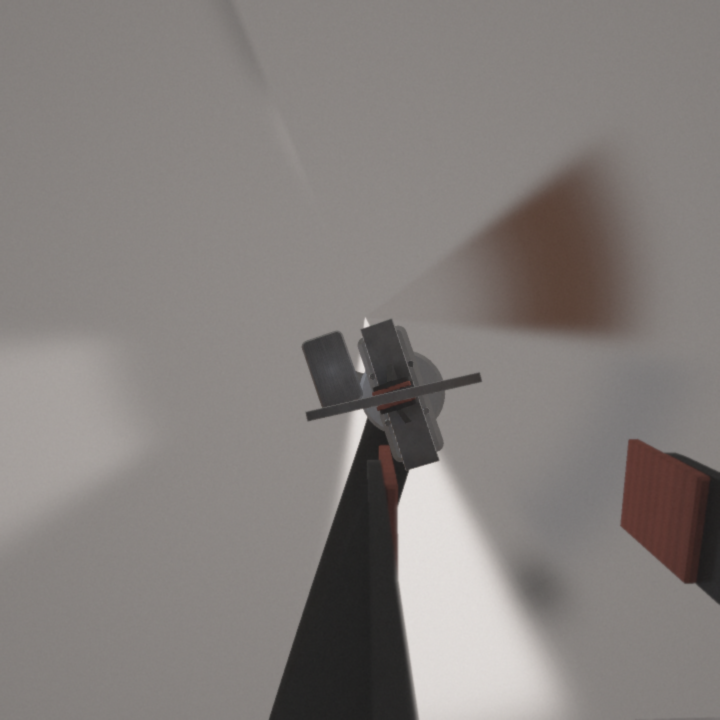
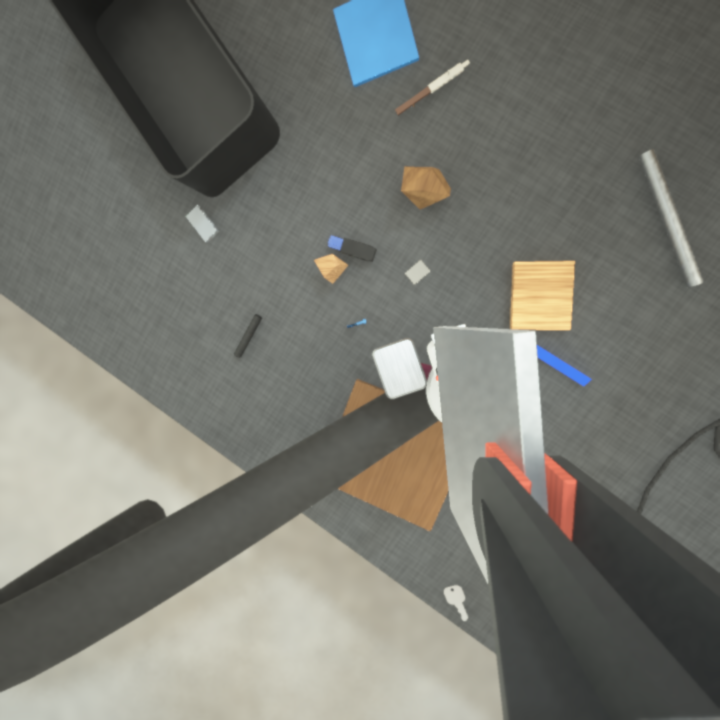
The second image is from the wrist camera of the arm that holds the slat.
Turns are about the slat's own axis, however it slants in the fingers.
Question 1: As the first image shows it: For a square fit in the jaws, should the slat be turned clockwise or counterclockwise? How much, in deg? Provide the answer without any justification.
5° counterclockwise

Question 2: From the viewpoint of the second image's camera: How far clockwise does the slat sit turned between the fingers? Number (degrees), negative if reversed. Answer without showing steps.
-5

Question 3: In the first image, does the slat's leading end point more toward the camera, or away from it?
Toward

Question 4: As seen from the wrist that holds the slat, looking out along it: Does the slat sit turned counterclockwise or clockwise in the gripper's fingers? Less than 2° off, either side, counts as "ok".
Counterclockwise
